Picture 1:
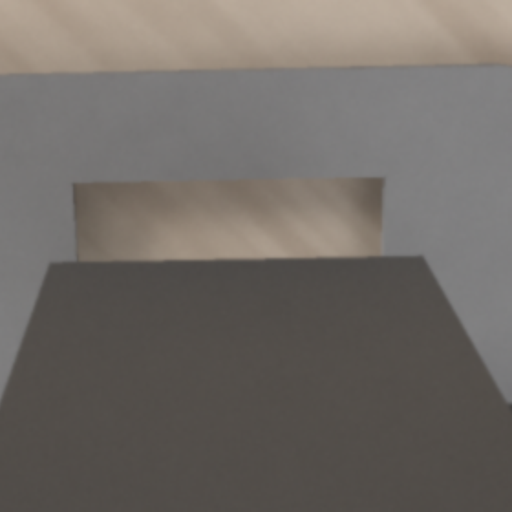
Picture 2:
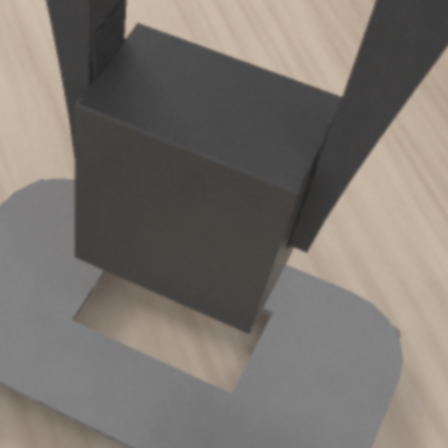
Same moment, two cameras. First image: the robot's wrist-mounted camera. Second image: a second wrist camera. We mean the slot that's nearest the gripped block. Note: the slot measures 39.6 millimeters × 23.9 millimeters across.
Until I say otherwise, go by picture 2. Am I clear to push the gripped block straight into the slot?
Yes. It's lined up and straight, so slide it straight in.

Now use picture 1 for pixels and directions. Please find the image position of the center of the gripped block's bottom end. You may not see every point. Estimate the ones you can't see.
[236, 357]

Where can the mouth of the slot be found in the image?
[229, 267]

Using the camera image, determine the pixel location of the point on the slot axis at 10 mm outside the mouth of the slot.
[232, 302]

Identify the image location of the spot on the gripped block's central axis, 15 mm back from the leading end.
[243, 439]

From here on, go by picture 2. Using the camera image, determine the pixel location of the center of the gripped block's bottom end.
[183, 255]

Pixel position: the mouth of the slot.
[172, 316]

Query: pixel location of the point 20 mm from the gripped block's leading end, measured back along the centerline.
[195, 190]

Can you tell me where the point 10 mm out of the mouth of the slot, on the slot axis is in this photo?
[177, 291]

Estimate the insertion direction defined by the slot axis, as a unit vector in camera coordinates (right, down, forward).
[0.00, 0.48, 0.87]

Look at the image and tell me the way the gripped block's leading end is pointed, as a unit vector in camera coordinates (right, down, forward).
[0.00, 0.48, 0.88]

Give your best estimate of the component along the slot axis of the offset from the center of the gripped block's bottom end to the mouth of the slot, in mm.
23 mm

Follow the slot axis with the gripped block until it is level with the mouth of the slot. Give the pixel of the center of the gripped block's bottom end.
[172, 316]

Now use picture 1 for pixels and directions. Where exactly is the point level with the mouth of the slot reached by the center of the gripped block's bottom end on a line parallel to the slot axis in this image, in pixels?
[229, 268]
